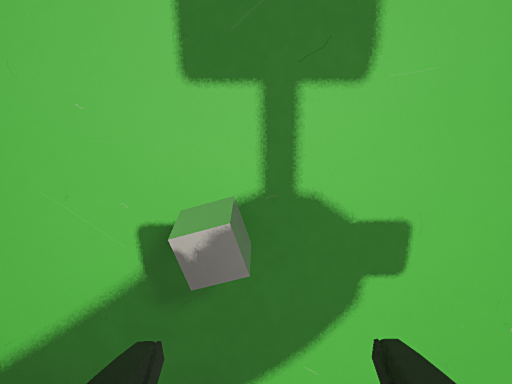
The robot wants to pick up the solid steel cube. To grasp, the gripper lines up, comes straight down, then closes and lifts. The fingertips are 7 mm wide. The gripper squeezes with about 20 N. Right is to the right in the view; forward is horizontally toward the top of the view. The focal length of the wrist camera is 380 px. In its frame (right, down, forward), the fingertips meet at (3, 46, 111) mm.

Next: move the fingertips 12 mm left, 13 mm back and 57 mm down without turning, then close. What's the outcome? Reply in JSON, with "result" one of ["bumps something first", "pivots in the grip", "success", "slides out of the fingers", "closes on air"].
{"result": "slides out of the fingers"}
